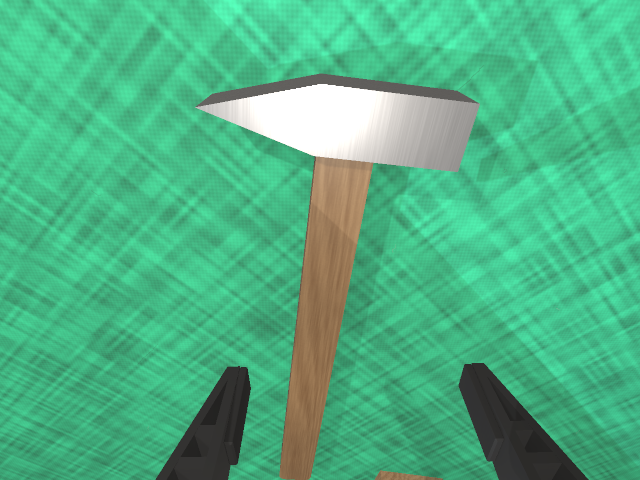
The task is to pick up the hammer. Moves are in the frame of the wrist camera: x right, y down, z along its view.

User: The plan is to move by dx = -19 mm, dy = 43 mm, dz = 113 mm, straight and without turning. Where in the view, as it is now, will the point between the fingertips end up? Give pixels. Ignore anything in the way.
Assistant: [306, 378]

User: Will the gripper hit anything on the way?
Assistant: No.

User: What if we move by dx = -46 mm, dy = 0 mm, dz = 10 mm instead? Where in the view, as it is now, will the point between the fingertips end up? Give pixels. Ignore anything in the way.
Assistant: [213, 364]

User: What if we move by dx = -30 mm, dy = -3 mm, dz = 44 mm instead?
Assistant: [273, 329]
